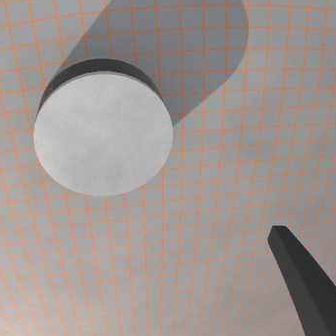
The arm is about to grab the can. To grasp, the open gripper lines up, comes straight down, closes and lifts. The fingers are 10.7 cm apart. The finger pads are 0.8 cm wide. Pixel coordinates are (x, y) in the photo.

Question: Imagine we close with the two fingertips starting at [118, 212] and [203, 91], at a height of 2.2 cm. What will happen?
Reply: A finger catches its edge, and pushes it aside.
